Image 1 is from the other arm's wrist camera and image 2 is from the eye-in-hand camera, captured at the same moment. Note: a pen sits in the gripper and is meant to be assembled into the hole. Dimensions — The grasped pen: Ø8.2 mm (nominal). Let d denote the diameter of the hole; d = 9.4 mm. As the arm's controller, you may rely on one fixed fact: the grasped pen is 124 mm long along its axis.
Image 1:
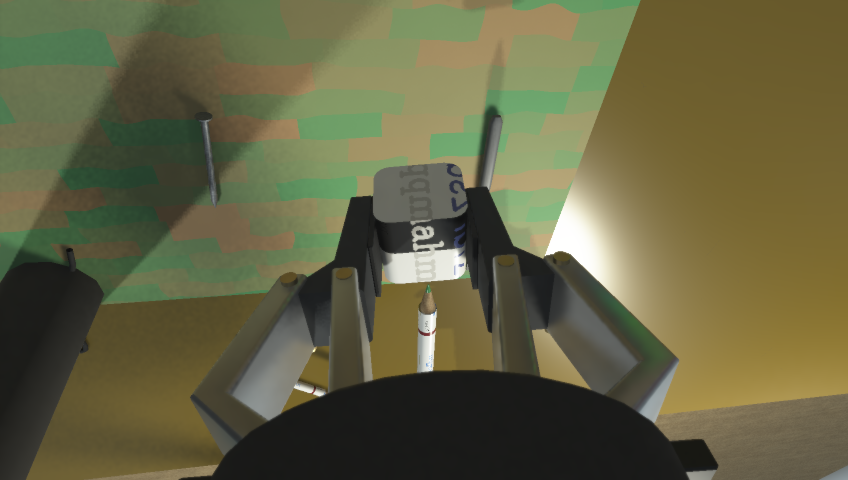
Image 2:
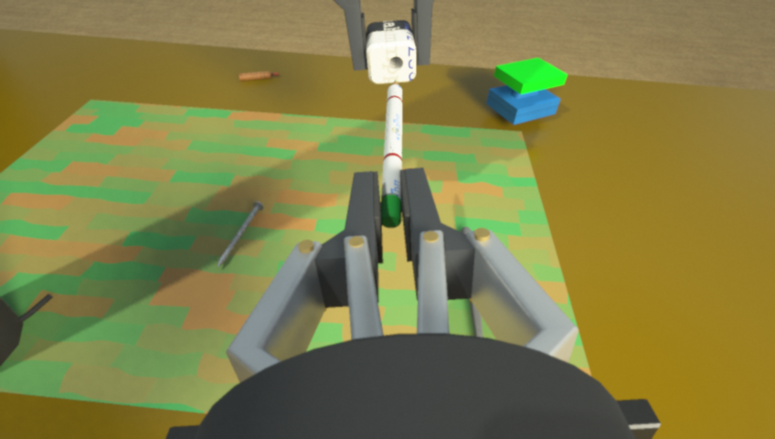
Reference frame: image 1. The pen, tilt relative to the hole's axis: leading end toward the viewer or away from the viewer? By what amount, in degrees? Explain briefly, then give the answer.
Leading end at x=428, y=284
50 mm back along its center line: x=425, y=351
If it were straight, that would be at x=432, y=344
The difference has a component of 7.6 px toward the viewer
At about 1.85 px/mm, that's 7.6 / 1.85 = 4.1 mm
Its tail end leans asin(4.1 / 50) = 5° that way, so its leading end points away from the viewer
=> Away, 5°

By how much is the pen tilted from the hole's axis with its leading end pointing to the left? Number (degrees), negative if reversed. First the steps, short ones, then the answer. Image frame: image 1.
Leading end at x=428, y=284
50 mm back along its center line: x=425, y=351
If it were straight, that would be at x=432, y=344
The difference has a component of 7.4 px to the left
At about 2.03 px/mm, that's 7.4 / 2.03 = 3.6 mm
Its tail end leans asin(3.6 / 50) = 4° that way, so its leading end points to the right
=> -4

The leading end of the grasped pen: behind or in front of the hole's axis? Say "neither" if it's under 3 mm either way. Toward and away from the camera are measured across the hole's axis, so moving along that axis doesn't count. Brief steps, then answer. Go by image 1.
Image 1: leading end at x=428, y=284, hole at x=430, y=256
Image 2: leading end at x=395, y=80, hole at x=396, y=63
Let g be the gap along the axis, d the offset away from image 1's camera, and s the offset to the right in image 1
s ≈ -1.7 mm
In image 1 it looks 11.5 mm out along the axis: 0.63 g - 0.77 d - 0.01 s = 11.5
In image 2 it looks 9.0 mm out along the axis: 0.45 g + 0.89 d + 0.06 s = 9.0
Solving: g = 19.0 mm, d = 0.6 mm
=> neither
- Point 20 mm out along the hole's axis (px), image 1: x=432, y=287
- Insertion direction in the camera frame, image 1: [-0.06, -0.67, -0.74]
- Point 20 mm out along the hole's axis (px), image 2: x=398, y=79
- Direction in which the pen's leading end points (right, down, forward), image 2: [0.04, -0.67, 0.75]
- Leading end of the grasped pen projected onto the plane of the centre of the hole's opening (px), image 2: x=393, y=64
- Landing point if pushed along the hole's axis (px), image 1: x=426, y=255

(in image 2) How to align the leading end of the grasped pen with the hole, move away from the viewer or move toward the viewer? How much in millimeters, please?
Toward, 0.5 mm
